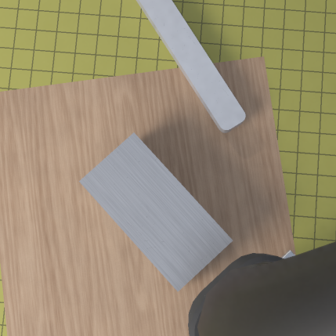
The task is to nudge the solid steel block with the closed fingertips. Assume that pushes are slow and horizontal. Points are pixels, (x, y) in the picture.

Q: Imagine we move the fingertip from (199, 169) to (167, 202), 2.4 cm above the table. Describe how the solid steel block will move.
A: It slides along with almost no turn.
